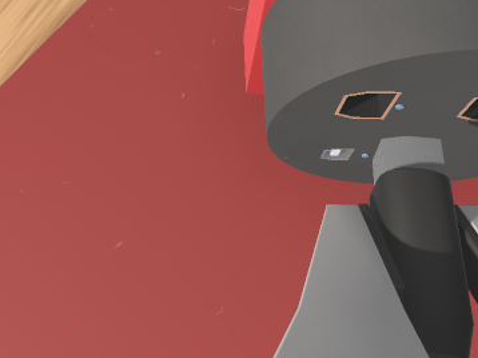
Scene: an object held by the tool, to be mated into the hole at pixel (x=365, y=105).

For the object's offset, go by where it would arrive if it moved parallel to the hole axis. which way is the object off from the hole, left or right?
right
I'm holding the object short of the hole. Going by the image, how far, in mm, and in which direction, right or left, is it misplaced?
6.8 mm, right
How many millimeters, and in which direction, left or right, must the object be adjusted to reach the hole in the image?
6.8 mm, left
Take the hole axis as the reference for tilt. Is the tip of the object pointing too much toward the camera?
No
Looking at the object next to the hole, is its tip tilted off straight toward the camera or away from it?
Its tip is tilted off away from the camera.
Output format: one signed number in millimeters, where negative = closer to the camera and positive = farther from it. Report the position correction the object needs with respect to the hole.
15.0
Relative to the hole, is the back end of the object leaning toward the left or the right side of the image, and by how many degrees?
Toward the left side, 3 degrees
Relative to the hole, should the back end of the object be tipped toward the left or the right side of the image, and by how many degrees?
Toward the right side, 3 degrees
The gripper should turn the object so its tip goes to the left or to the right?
So the tip goes to the left.
